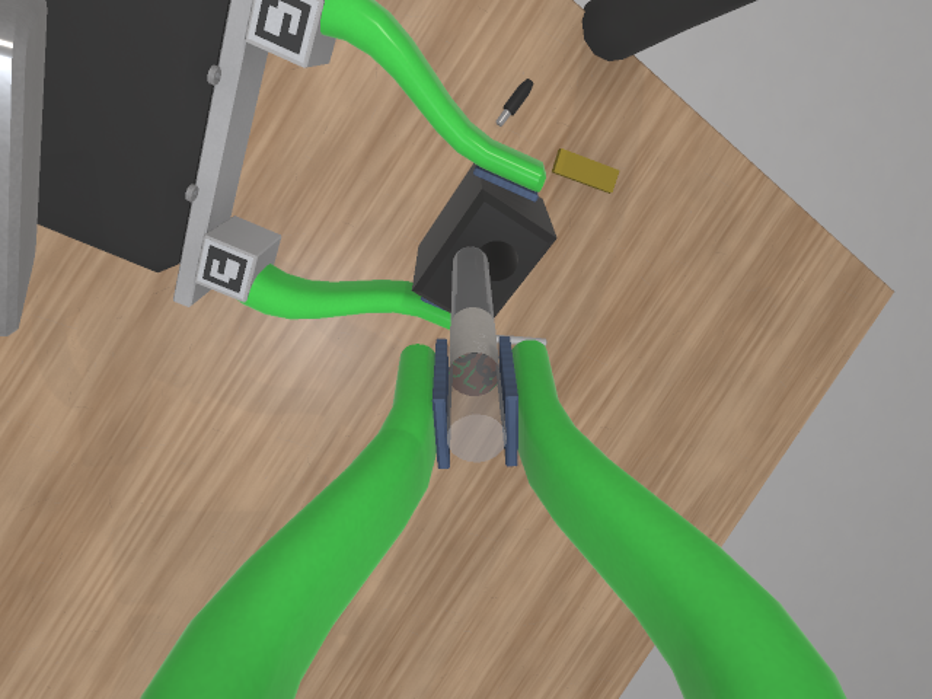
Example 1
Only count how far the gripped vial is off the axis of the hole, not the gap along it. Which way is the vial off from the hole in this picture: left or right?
left
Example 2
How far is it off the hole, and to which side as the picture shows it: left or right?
7.2 mm to the left
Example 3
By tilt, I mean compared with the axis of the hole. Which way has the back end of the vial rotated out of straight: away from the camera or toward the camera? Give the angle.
Toward the camera, 2.6°
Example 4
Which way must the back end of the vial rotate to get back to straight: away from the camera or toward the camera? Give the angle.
Away from the camera, 2.6°
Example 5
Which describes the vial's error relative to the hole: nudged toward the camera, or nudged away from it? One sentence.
It's nudged toward the camera.
